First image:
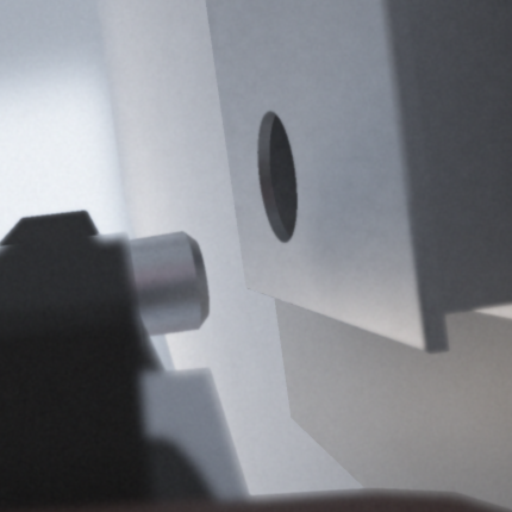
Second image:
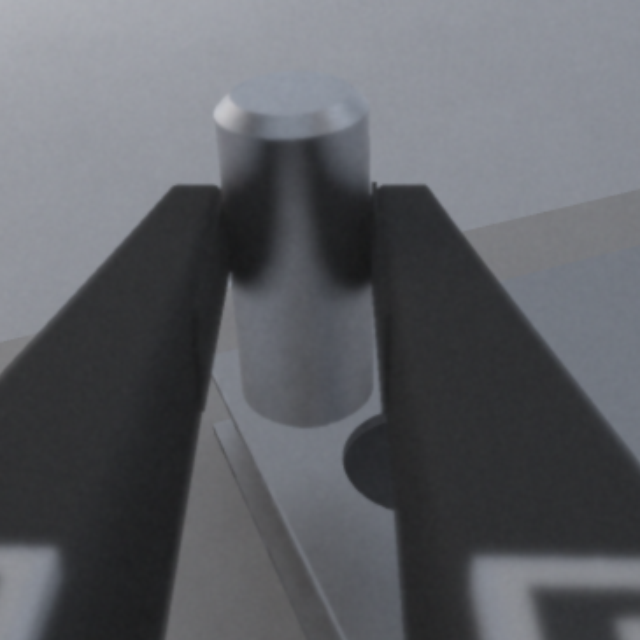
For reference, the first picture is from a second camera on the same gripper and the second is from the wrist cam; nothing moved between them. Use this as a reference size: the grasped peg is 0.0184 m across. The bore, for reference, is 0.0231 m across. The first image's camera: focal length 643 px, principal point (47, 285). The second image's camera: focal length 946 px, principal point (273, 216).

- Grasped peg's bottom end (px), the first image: (201, 278)
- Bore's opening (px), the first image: (275, 177)
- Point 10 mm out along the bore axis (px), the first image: (218, 187)
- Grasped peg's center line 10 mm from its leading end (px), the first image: (146, 286)
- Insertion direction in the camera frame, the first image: [0.98, -0.15, -0.09]
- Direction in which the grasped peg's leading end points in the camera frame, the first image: [0.98, -0.15, -0.09]
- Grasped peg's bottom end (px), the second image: (308, 393)
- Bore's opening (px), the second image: (419, 457)
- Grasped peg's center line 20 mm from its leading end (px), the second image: (301, 272)
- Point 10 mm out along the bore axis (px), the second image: (420, 404)
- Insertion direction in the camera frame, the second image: [0.06, 0.88, 0.47]
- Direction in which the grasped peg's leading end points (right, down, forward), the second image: [0.06, 0.88, 0.47]
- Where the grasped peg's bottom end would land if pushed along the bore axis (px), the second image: (313, 472)
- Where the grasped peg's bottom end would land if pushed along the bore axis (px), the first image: (282, 266)

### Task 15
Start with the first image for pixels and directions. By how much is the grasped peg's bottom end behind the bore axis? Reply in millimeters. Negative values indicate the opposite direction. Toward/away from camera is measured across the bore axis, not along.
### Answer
3.6

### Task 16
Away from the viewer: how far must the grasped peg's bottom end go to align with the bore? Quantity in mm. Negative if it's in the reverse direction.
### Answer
-3.6

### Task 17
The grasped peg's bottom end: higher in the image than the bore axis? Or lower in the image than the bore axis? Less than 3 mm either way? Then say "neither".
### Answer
Lower

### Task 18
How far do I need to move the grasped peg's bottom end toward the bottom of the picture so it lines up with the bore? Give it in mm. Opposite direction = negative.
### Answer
-15.7

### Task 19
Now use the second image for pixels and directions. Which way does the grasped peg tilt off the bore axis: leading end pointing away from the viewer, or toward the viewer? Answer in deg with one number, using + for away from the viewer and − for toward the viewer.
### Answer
0

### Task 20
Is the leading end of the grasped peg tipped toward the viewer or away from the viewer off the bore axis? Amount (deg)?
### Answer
0°
